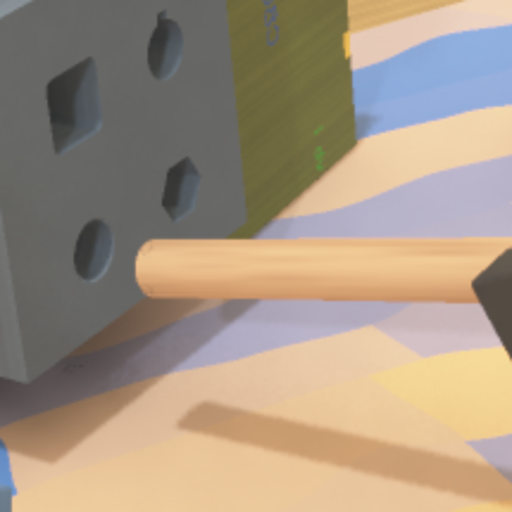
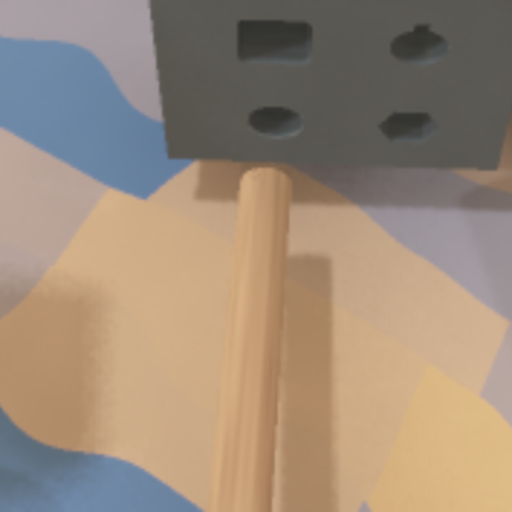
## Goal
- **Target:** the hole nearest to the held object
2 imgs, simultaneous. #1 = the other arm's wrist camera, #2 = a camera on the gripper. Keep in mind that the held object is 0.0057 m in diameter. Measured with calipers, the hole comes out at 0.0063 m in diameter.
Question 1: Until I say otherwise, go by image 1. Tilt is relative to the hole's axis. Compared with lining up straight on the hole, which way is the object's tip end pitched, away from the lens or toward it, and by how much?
Away from the lens, 5.7°
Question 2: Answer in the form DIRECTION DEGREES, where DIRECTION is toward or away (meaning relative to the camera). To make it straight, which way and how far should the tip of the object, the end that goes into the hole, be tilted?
toward 5.7
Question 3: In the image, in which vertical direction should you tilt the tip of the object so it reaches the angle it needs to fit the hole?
Up
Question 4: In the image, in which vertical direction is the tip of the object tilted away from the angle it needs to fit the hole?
Down
